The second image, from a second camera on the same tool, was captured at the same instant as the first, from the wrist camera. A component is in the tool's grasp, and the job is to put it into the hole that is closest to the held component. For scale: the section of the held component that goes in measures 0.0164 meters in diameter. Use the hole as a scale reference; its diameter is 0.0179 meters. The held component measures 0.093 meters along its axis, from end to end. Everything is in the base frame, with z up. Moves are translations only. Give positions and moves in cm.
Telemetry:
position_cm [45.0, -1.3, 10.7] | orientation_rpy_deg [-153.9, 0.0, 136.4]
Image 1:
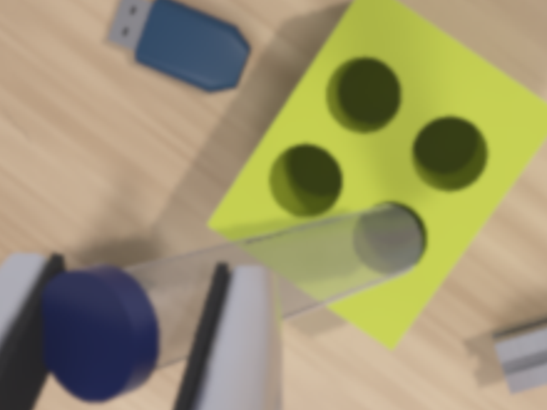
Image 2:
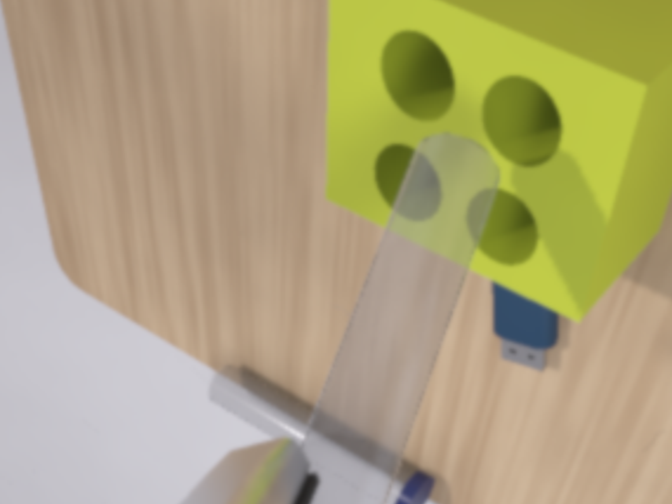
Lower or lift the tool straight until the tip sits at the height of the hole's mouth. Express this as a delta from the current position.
[0.0, 0.0, -1.9]

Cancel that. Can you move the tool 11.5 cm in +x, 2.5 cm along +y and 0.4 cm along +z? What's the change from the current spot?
[11.5, 2.5, 0.4]
